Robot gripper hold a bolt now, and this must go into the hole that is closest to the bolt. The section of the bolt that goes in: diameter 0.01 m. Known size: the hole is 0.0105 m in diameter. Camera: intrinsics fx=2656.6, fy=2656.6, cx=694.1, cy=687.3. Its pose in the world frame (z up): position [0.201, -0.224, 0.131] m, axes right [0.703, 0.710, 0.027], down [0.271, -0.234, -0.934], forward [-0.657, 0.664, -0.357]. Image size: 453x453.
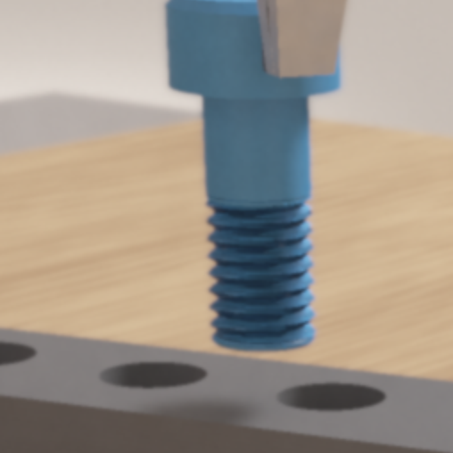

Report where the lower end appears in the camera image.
[263, 340]

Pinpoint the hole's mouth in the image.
[331, 396]

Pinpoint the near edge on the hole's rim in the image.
[332, 410]

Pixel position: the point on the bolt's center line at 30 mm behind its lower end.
[252, 12]

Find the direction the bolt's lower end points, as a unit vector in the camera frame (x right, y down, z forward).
[-0.03, 0.93, 0.36]

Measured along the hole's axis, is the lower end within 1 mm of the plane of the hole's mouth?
no

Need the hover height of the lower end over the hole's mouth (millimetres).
6.1 mm

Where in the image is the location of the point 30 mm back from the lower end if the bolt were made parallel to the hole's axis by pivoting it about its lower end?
[252, 12]

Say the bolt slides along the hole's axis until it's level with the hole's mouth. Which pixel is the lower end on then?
[265, 404]

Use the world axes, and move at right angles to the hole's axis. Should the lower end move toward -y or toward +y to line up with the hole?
+y

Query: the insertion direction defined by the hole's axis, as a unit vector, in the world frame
[0.00, 0.00, -1.00]

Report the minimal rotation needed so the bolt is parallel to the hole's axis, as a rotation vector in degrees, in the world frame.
[0, 0, 0]

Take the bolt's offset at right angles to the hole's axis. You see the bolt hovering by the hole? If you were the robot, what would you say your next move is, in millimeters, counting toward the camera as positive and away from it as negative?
-2.5 mm

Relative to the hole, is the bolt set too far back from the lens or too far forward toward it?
Too far forward toward the lens, 2.5 mm.

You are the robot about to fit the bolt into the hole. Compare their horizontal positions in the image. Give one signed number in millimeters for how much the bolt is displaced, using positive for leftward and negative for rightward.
+6.2 mm

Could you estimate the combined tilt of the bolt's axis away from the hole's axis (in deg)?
0.0°
